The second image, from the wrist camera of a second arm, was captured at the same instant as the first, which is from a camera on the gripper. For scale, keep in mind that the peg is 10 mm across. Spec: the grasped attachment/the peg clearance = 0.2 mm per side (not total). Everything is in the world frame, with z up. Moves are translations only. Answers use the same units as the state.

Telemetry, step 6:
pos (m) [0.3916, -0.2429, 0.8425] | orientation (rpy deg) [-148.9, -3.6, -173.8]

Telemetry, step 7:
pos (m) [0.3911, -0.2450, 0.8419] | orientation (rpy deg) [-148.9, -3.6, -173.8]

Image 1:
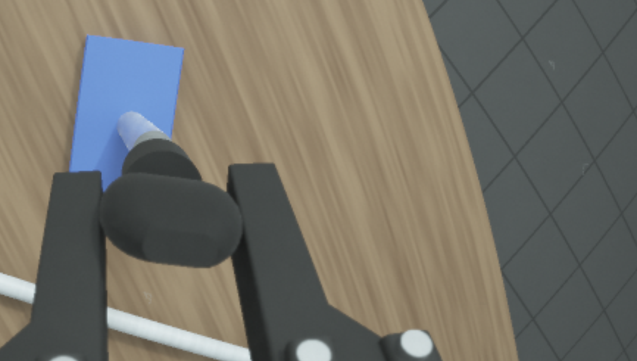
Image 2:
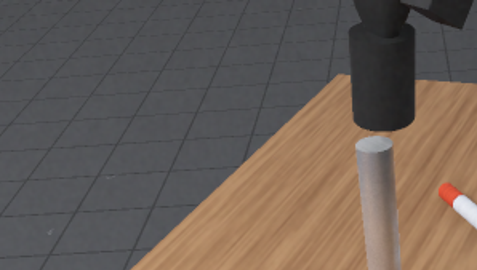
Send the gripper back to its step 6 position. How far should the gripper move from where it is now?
[0.0005, 0.0021, 0.0006]

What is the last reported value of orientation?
[-148.9, -3.6, -173.8]

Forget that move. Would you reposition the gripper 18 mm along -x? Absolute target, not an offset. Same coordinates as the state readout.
[0.3731, -0.2450, 0.8419]
